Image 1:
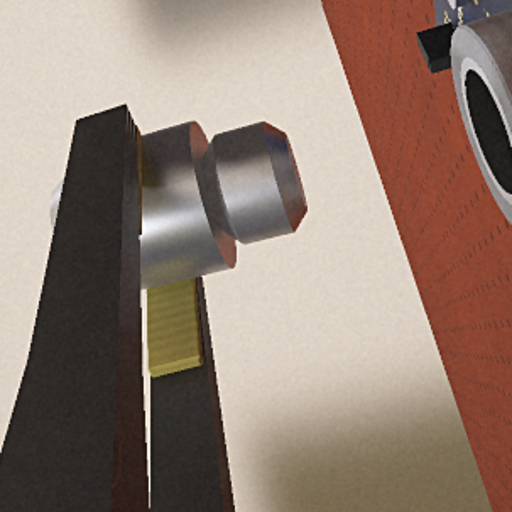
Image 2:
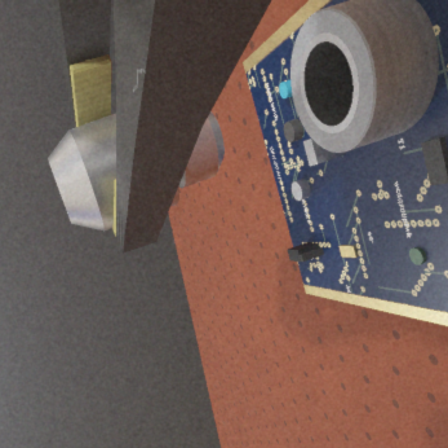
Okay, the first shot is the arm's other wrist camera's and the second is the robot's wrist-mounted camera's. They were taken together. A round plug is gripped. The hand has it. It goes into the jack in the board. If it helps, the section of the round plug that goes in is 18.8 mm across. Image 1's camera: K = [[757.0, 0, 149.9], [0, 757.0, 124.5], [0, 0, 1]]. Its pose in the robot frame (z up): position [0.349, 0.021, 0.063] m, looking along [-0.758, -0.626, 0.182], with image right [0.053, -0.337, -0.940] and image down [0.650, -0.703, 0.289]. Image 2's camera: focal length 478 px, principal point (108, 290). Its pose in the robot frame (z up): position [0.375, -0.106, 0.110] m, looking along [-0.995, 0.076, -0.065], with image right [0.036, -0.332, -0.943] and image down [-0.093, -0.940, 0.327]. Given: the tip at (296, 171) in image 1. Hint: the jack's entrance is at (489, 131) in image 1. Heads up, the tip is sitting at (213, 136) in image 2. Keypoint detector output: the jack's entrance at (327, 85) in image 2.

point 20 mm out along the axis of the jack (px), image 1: (357, 168)
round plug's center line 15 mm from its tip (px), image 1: (208, 194)
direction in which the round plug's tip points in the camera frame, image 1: [0.94, -0.27, -0.22]
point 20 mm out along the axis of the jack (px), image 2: (250, 110)
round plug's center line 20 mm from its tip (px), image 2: (137, 163)
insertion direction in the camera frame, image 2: [0.94, -0.33, 0.07]
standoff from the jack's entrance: 29.1 mm
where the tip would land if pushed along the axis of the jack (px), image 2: (320, 100)
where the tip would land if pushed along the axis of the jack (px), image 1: (479, 119)
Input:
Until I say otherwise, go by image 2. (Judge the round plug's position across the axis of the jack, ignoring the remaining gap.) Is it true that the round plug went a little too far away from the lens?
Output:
Yes
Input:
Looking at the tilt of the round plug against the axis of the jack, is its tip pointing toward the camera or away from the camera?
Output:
toward
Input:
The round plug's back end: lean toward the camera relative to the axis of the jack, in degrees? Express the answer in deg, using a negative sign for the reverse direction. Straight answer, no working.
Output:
-2
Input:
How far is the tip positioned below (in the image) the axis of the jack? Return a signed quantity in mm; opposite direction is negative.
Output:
3.0
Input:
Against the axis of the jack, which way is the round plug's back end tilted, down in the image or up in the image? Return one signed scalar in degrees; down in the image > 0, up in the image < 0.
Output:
2
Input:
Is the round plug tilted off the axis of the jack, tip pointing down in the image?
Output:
no
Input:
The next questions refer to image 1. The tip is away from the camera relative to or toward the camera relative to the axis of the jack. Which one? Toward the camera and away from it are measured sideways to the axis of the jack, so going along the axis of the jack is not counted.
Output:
away
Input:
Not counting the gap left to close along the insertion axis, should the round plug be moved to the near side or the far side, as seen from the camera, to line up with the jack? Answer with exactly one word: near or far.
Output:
near
